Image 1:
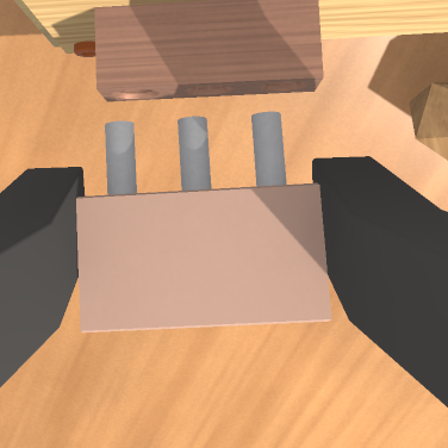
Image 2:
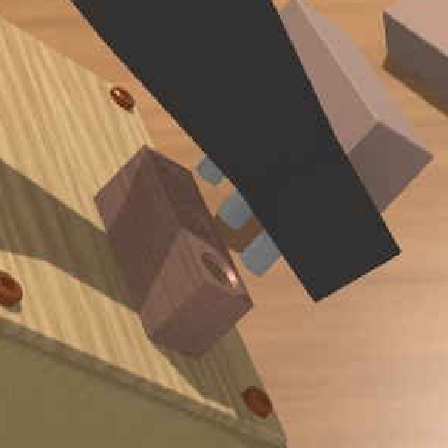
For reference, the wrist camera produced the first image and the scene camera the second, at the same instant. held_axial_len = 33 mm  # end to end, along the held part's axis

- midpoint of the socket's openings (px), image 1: [209, 90]
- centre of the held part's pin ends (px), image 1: [192, 119]
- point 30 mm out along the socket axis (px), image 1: [217, 278]
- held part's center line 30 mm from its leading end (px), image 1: [203, 307]
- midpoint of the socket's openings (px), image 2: [197, 222]
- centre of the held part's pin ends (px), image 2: [228, 219]
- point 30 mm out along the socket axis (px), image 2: [324, 93]
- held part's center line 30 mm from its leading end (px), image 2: [350, 84]
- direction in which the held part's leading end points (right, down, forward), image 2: [-0.67, 0.72, 0.20]
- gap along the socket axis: 4.4 mm
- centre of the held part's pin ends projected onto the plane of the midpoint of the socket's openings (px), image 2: [209, 237]
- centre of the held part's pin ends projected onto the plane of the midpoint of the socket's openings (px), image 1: [191, 93]
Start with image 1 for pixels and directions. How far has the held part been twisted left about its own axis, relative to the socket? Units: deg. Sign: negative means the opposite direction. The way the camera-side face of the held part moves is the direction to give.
-1.7
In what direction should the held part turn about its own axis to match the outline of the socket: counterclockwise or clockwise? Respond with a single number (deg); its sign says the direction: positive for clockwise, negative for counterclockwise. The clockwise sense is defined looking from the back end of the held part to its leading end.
-1.7
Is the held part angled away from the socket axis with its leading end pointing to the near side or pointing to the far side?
far side
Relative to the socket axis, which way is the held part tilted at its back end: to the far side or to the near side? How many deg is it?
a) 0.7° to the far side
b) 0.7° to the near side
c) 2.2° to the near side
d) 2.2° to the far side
c
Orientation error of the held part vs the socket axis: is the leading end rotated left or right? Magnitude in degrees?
left, 1.1°
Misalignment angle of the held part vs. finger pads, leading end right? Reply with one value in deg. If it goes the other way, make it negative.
-1.3
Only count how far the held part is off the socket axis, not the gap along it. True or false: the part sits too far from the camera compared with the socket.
True
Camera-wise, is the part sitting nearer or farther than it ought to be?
farther
